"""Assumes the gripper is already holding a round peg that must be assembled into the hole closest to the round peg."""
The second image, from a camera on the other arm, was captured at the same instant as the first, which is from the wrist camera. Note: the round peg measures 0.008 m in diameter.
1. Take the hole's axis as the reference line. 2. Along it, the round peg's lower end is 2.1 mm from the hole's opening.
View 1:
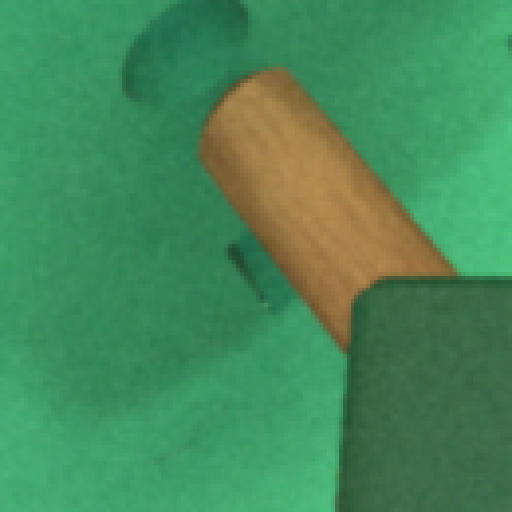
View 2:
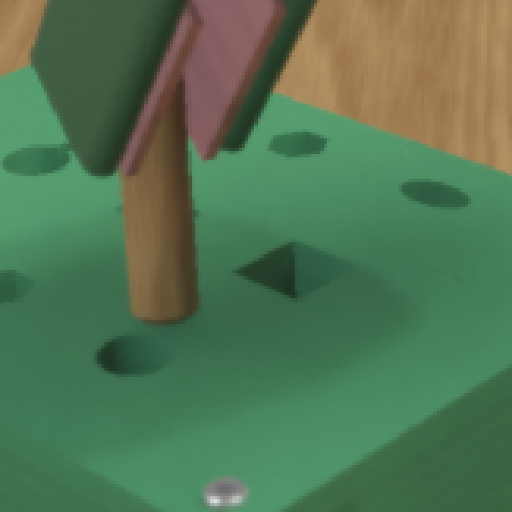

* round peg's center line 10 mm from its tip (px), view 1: [325, 216]
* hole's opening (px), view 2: [135, 354]
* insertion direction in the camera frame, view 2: [0.06, 0.85, 0.53]
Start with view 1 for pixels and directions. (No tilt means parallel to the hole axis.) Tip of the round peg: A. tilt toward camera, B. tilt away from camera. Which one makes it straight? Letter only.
B
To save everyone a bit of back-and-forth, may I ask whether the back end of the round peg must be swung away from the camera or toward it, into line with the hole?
Toward
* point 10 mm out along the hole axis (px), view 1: [247, 164]
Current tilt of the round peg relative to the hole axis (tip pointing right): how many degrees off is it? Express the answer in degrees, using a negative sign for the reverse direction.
-8
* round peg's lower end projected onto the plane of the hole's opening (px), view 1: [226, 85]
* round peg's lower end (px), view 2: [165, 316]
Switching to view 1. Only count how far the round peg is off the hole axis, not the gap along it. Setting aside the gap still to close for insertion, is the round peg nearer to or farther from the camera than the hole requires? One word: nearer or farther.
farther
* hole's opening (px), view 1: [186, 50]
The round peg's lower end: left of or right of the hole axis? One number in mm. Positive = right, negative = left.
+1.2
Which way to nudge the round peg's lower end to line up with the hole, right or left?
left
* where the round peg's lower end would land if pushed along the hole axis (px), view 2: [167, 332]
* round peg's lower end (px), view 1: [238, 108]
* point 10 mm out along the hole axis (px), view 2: [128, 277]
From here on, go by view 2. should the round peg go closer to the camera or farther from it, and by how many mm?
closer to the camera, 4.3 mm
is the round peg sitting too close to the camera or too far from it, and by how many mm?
too far from the camera, 4.3 mm
